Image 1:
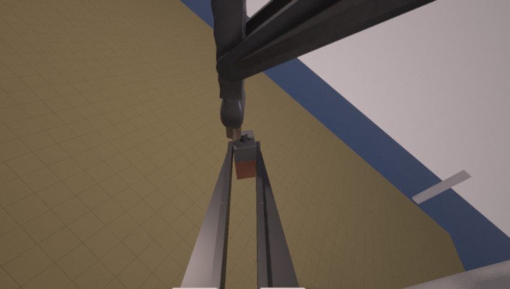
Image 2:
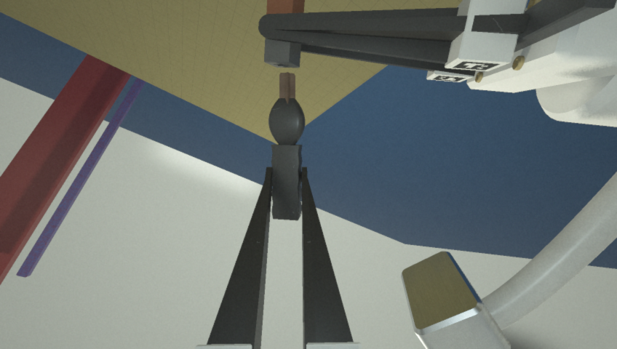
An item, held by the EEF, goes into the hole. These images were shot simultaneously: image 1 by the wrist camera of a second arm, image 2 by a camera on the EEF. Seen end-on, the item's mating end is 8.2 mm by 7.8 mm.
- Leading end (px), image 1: [234, 136]
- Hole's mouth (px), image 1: [243, 138]
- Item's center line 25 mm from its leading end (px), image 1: [233, 105]
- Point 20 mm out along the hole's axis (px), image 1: [242, 113]
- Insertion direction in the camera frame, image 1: [0.00, 0.65, 0.76]
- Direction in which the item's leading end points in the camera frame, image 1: [-0.05, 0.58, 0.81]
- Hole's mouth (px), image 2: [282, 65]
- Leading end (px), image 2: [287, 73]
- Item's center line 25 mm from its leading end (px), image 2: [287, 123]
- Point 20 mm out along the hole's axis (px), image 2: [279, 106]
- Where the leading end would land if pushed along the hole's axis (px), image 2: [287, 67]
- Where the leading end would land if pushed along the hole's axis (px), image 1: [234, 140]
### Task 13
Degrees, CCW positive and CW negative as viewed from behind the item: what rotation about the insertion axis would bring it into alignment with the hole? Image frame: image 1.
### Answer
12.7°
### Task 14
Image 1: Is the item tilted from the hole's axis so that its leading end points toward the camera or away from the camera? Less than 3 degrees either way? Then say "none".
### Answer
Away
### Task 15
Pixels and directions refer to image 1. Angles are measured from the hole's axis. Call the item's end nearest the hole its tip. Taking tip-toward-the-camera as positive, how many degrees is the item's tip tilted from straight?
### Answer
-5.2 degrees
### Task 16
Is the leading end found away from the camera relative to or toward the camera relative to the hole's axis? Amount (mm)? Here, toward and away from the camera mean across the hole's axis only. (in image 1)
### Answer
Toward, 0.8 mm
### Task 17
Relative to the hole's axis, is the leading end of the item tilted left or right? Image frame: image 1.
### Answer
Left
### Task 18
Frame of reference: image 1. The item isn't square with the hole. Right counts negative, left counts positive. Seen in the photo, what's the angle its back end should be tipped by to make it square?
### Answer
2.2°
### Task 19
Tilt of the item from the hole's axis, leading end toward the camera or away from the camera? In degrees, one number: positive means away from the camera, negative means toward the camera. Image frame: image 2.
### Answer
4.0
